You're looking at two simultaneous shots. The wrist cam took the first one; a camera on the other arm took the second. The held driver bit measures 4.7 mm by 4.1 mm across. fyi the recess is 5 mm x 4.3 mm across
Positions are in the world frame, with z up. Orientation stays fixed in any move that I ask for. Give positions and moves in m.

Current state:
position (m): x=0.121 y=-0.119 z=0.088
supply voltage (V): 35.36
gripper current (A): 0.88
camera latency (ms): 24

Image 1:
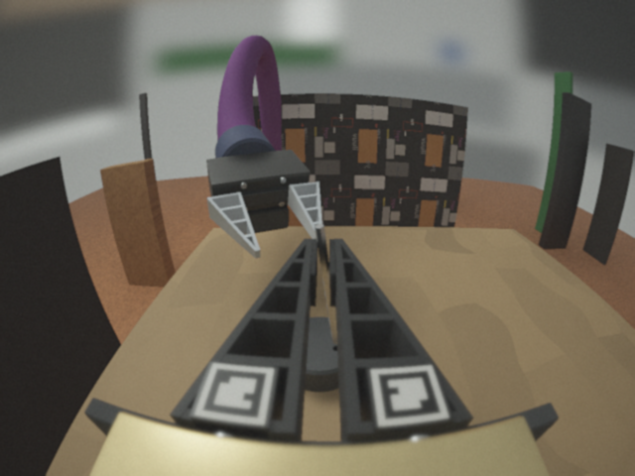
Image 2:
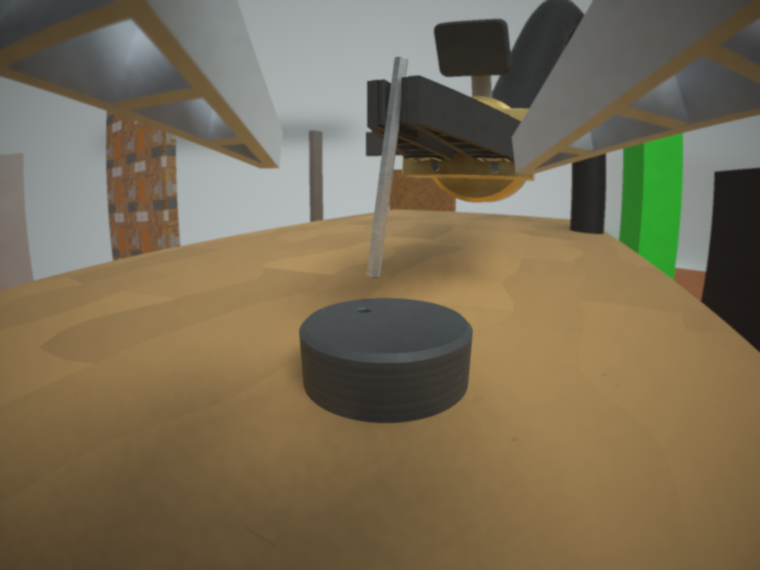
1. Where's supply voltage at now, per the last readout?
35.36 V
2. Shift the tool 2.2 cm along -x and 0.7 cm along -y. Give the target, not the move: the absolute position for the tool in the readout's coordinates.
x=0.099 y=-0.126 z=0.088
